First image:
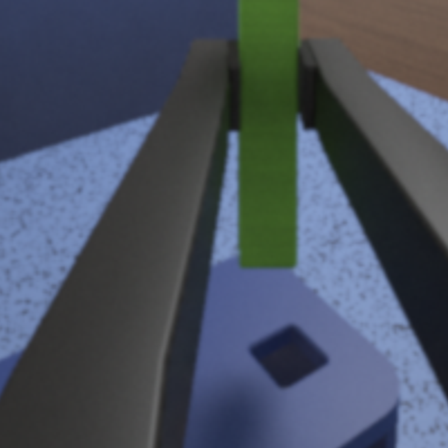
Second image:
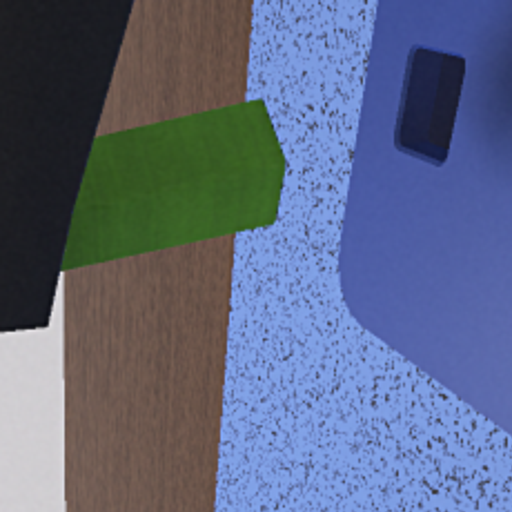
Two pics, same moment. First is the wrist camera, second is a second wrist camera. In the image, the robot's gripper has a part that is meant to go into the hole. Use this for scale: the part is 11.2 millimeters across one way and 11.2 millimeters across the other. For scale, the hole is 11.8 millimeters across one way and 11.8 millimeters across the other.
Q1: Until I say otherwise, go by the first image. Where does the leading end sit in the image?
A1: (266, 255)
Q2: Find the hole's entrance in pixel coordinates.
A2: (288, 354)
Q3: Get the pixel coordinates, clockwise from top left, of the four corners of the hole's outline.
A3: (247, 348), (292, 323), (329, 360), (282, 389)
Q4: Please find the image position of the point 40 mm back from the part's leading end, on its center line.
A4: (267, 54)
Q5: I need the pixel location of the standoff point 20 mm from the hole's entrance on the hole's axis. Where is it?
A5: (288, 267)
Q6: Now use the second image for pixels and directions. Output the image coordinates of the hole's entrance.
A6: (427, 104)
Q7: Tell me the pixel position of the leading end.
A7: (269, 162)
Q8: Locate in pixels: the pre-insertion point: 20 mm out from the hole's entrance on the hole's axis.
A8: (272, 119)
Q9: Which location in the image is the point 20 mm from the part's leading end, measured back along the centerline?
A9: (108, 198)
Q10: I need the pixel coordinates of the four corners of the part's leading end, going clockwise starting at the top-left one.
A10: (262, 94), (288, 162), (275, 227), (252, 161)
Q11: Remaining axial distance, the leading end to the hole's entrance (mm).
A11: 21 mm
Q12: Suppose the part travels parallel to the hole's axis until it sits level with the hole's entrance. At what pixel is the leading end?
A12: (429, 146)
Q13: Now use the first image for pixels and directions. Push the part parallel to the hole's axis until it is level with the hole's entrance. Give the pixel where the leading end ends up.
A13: (266, 344)
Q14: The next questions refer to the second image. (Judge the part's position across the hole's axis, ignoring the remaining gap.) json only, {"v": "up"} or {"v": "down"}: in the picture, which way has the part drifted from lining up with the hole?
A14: {"v": "down"}
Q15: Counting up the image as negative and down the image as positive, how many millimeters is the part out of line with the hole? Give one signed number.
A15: +5 mm
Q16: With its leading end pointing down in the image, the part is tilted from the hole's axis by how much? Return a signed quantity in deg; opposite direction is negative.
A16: -7.2
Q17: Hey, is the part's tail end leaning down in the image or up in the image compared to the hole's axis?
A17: Down
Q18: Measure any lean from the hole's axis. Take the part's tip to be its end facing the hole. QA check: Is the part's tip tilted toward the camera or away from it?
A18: The tip is tilted 8.7° toward the camera.
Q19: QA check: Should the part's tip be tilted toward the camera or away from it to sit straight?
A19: The tip should be tilted 8.7° away from the camera.
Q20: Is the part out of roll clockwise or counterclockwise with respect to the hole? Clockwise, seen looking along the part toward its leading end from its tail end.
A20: Clockwise
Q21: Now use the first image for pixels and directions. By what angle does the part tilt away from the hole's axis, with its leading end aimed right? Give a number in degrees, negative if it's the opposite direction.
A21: 0.1
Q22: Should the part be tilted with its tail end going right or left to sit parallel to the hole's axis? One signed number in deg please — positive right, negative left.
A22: 0.1
